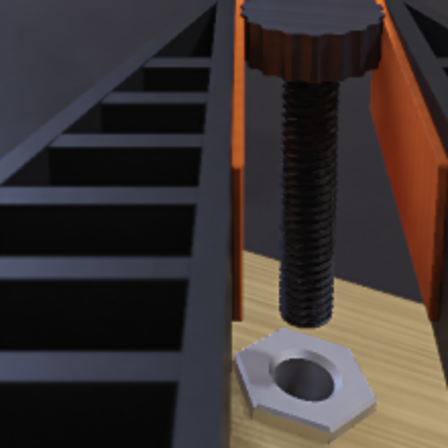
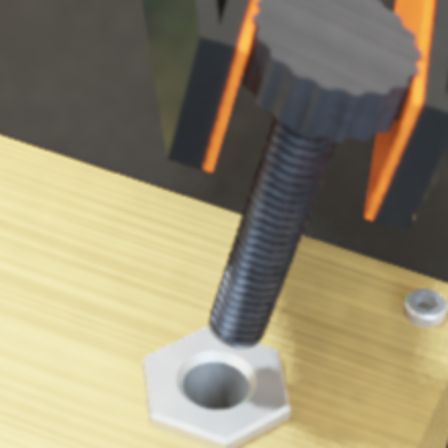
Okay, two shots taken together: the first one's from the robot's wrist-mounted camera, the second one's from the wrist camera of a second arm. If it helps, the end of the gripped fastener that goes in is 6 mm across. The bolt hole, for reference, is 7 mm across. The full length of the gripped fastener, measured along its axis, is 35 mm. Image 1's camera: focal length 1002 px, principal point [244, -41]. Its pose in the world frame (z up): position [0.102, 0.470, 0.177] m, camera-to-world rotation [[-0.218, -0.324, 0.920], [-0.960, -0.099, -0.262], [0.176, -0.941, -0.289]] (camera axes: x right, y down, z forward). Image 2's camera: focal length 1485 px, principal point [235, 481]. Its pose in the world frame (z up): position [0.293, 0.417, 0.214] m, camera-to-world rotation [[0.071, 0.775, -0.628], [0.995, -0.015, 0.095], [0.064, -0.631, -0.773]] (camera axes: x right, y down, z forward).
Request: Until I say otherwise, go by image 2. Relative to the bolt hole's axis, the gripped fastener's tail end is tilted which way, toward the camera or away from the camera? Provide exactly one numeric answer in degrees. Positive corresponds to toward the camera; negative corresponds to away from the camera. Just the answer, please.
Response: 1
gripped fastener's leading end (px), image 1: [305, 313]
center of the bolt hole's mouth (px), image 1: [305, 374]
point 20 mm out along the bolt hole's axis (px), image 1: [342, 219]
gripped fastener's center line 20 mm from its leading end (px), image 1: [309, 147]
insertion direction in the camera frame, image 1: [-0.18, 0.94, 0.29]
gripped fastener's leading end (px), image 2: [235, 328]
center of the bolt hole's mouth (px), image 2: [216, 380]
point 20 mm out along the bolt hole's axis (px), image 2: [228, 232]
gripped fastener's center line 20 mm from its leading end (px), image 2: [288, 176]
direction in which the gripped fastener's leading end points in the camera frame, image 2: [-0.24, 0.59, 0.77]
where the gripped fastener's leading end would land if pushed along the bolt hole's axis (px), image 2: [230, 382]
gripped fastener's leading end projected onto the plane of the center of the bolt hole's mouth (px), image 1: [292, 372]
